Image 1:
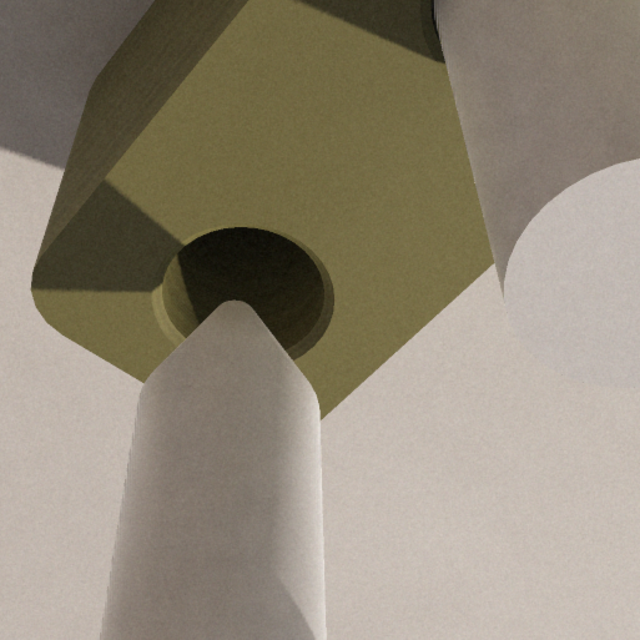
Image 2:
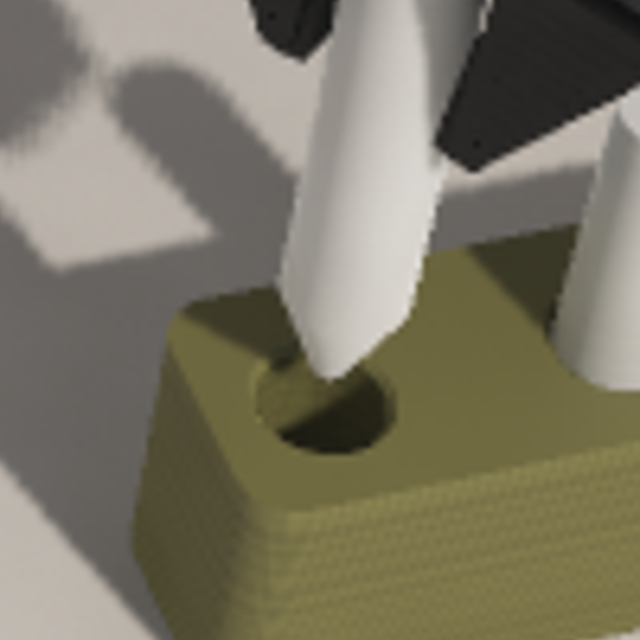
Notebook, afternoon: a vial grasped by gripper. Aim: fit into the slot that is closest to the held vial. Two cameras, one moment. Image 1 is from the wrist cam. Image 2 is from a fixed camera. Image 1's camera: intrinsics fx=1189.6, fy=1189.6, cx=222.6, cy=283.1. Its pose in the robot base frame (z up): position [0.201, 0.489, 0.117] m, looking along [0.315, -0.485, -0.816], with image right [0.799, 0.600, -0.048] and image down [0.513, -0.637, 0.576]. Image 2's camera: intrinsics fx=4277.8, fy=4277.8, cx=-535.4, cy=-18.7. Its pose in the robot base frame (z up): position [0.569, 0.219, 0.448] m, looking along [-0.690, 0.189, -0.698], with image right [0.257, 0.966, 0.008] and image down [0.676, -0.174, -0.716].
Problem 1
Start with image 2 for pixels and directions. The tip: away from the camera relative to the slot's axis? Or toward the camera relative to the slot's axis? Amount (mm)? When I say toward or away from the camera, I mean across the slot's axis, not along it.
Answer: away, 1 mm

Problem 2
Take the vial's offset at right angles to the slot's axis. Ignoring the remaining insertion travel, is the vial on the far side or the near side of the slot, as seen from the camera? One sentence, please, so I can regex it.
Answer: It is on the far side.
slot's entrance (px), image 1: (242, 301)
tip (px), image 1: (234, 316)
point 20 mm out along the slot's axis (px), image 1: (235, 425)
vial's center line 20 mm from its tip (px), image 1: (226, 449)
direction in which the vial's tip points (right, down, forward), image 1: [0.05, -0.58, 0.82]
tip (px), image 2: (328, 366)
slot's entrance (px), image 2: (322, 397)
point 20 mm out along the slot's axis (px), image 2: (345, 297)
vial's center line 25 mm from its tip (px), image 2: (357, 239)
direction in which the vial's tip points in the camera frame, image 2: [-0.01, 0.72, 0.70]
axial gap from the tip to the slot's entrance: 5 mm
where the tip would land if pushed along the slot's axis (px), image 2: (322, 389)
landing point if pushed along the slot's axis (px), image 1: (236, 291)

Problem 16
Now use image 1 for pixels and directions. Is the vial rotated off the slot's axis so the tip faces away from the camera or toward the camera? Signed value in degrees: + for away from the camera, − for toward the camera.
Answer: 0
